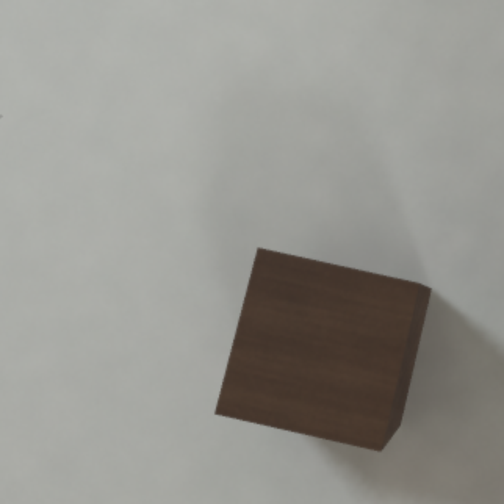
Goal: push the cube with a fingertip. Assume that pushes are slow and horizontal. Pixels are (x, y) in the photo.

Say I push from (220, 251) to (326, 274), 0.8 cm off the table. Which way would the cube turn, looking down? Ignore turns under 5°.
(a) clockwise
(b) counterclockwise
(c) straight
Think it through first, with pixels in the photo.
In the photo, it goes mostly right.
The center of mass is at (335, 344). Projected to the push's height, it's at (343, 342).
The push's line passes above the center of mass.
Pushing right, above the center of mass, turns it clockwise.
Answer: a
